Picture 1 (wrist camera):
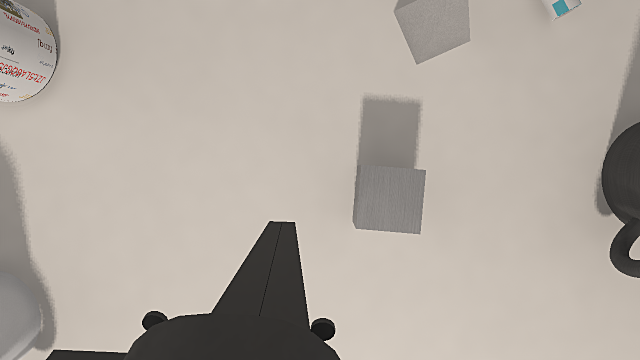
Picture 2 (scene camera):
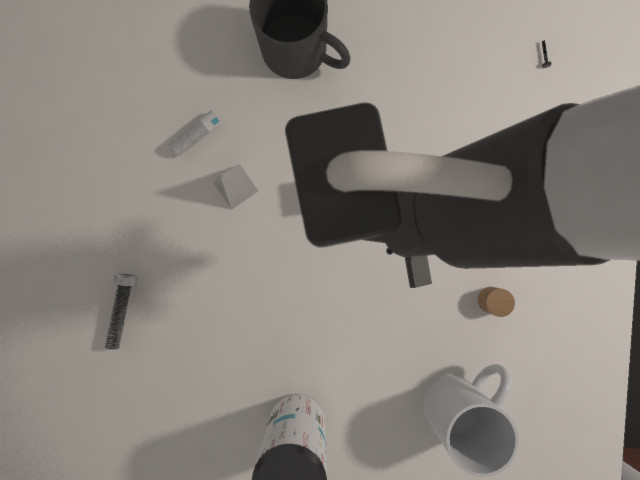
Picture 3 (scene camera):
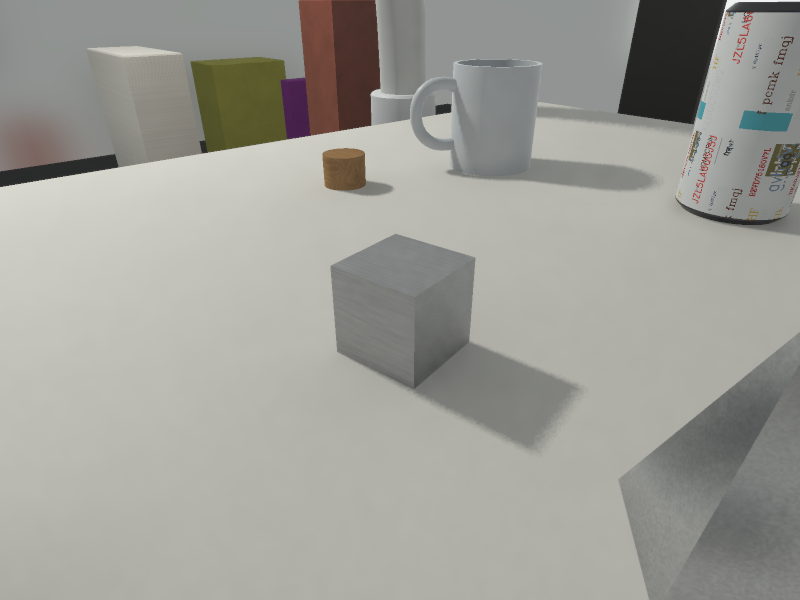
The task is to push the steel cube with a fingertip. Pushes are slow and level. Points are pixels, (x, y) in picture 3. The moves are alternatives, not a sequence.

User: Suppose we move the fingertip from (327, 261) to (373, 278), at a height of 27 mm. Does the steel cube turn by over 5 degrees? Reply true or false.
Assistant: false

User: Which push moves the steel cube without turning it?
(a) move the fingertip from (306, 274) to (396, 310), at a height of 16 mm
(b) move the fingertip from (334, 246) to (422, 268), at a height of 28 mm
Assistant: (a)

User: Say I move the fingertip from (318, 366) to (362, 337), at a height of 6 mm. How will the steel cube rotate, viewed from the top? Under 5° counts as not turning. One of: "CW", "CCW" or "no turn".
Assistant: CW
